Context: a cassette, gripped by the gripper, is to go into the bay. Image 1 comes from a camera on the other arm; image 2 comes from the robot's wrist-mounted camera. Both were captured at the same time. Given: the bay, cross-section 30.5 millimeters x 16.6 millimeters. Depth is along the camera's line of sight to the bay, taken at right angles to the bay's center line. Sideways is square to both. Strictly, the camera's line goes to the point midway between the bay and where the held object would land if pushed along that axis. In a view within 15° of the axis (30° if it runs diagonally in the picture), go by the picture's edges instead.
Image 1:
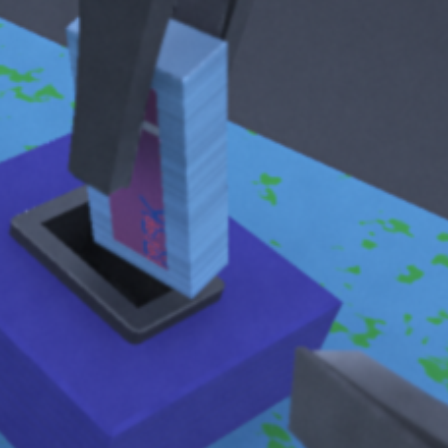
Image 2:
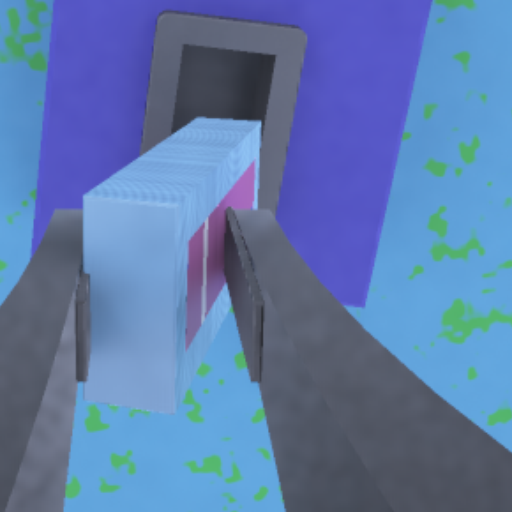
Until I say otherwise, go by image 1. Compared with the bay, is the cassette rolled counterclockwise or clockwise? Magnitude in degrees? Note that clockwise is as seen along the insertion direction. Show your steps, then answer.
Across its tip, its midline runs from (112, 225) to (209, 282)
Matched to the bay, that would run from (117, 221) to (204, 286)
So it's rolled about 7° counterclockwise
Answer: 7° counterclockwise
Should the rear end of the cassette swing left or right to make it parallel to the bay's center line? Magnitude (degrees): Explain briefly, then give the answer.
Tip at (159, 253)
30 mm back along its center line: (152, 152)
If it were straight, that would be at (194, 138)
The difference has a component of 36.8 px left
At about 5.45 px/mm, that's 36.8 / 5.45 = 6.8 mm
Its rear end leans asin(6.8 / 30) = 13° that way, so its tip points right
Answer: 13° right
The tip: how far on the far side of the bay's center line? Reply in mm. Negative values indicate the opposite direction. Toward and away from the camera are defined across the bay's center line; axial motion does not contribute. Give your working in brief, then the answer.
Image 1: tip at (159, 253), bay at (115, 250)
Image 2: tip at (227, 188), bay at (217, 131)
Let g be the gap along the axis, d the offset away from image 1's camera, and s the offset to the right in image 1
s ≈ 8.8 mm
In image 1 it looks 1.7 mm out along the axis: 0.75 g + 0.66 d - 0.02 s = 1.7
In image 2 it looks -1.0 mm across the axis (right is positive): 0.98 d + 0.21 s = -1.0
Solving: g = 5.1 mm, d = -2.9 mm
Answer: -2.9
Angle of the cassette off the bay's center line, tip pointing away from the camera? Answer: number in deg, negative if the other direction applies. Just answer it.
12
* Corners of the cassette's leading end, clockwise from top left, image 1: (94, 242), (129, 209), (227, 264), (191, 300)
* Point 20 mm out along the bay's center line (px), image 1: (135, 178)
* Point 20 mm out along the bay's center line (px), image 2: (226, 167)
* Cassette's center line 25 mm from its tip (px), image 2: (195, 226)
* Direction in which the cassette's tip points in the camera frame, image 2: [0.29, -0.18, 0.94]
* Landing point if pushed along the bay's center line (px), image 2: (224, 179)
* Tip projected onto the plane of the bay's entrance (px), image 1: (154, 270)
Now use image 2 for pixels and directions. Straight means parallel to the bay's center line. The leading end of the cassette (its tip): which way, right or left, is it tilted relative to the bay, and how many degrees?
Right, 14°
